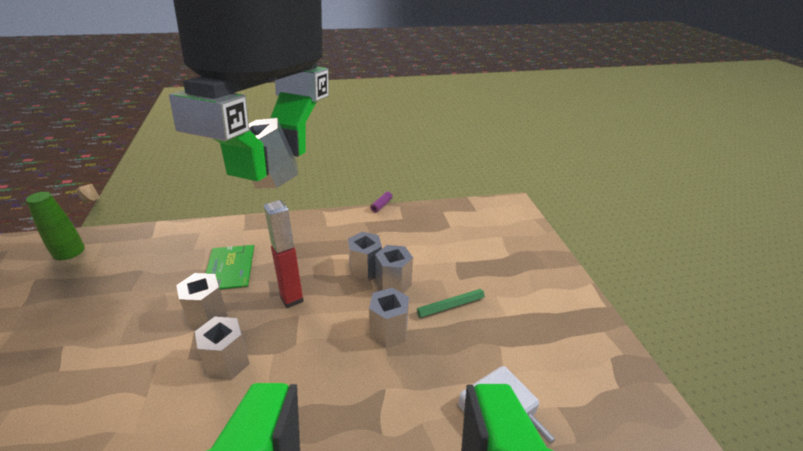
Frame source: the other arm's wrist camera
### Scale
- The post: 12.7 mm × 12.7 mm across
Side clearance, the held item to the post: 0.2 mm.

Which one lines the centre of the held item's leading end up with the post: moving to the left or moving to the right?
Left
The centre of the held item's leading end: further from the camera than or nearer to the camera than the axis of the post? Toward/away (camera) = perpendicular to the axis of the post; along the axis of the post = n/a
Nearer
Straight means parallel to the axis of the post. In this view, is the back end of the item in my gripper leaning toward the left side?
Yes
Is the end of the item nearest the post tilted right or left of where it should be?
right
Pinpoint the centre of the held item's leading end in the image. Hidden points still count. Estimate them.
(277, 175)
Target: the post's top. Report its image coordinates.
(275, 205)
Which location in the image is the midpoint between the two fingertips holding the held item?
(269, 162)
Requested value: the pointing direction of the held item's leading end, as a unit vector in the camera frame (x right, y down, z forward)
[0.23, 0.76, 0.61]
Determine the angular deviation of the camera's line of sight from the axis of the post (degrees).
57°
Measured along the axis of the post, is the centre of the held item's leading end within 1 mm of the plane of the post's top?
No
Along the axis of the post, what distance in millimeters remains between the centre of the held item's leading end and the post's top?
29.4 mm
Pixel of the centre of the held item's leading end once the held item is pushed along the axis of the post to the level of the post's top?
(283, 216)
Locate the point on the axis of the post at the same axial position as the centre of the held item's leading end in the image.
(268, 165)
